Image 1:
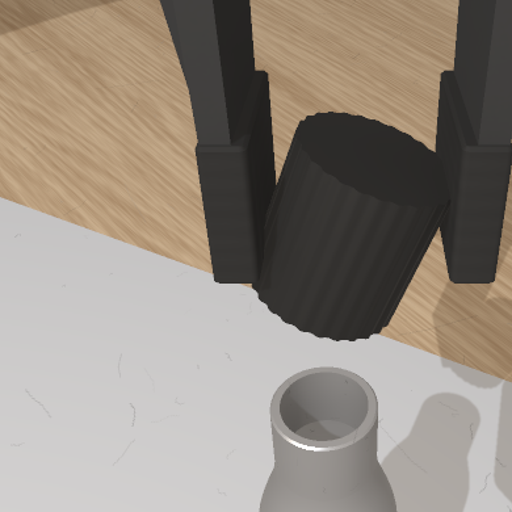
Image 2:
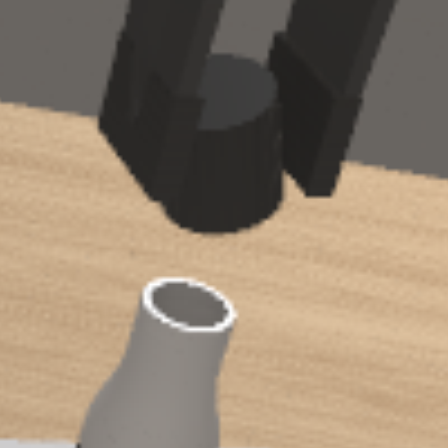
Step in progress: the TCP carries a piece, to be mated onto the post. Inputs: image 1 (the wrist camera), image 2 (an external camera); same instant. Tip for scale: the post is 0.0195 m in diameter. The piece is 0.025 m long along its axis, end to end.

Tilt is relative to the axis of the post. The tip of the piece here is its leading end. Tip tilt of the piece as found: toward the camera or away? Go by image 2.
As found, the tip is tilted 11° away from the camera.
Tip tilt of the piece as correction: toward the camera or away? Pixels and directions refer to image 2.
As correction, the tip should be tilted 11° toward the camera.
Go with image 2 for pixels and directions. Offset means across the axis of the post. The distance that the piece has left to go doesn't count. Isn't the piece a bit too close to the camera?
Yes
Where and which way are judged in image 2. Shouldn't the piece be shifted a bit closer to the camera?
No
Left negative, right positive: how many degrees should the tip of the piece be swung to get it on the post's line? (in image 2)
-17°
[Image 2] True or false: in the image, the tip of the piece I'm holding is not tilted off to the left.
True
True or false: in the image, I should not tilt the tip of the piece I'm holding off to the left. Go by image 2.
False
